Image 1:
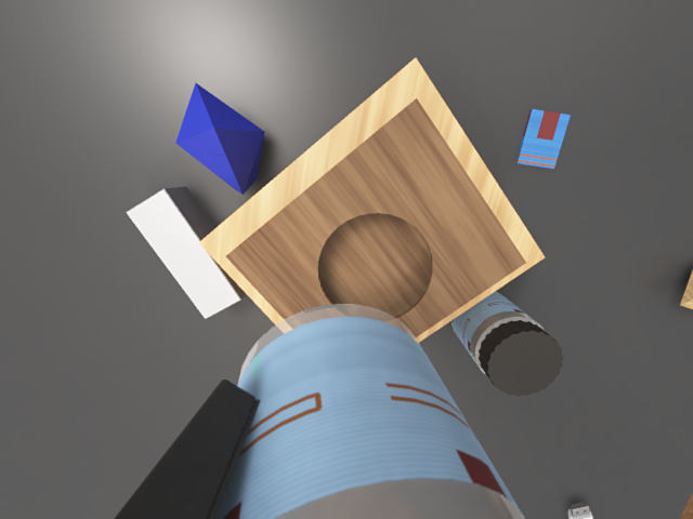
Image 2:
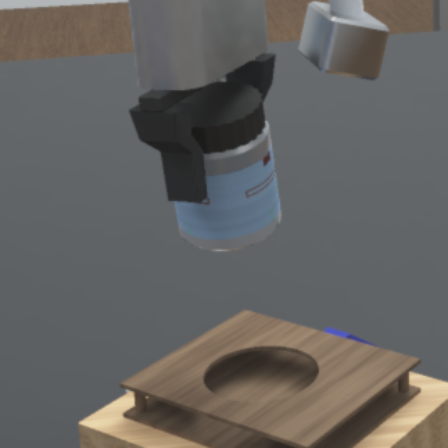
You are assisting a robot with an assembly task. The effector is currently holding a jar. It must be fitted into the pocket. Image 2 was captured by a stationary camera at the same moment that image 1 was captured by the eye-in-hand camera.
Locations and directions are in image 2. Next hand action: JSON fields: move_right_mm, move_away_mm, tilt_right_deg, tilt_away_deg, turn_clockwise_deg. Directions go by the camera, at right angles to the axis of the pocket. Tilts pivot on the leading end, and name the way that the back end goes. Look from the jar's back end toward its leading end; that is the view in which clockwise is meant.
{"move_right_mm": 9.1, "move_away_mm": -14.0, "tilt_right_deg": 5, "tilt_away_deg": 10, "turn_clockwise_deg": 0}
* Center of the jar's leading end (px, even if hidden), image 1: x=334, y=378
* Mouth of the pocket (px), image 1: x=375, y=270
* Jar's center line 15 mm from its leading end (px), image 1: x=344, y=435
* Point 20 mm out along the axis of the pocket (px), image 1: x=380, y=287
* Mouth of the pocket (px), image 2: x=261, y=372
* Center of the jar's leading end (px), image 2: x=231, y=225
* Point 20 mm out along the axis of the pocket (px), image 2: x=259, y=330
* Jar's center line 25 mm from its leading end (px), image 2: x=223, y=175
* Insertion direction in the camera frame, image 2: [0.01, 0.96, 0.29]
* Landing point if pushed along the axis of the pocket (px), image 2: x=239, y=359
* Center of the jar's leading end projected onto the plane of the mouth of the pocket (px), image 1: x=339, y=284
